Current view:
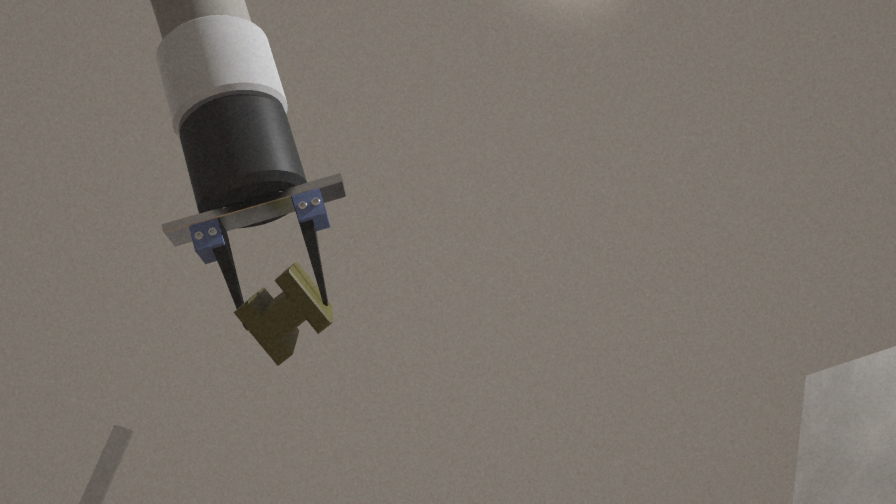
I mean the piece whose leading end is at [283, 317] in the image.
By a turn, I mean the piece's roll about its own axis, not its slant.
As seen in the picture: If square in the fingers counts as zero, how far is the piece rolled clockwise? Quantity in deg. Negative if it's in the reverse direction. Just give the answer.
-21.5

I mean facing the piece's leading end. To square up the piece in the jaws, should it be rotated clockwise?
yes

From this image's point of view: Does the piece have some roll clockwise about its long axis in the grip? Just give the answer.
no

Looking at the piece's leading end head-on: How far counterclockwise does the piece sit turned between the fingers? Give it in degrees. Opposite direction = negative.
21.5
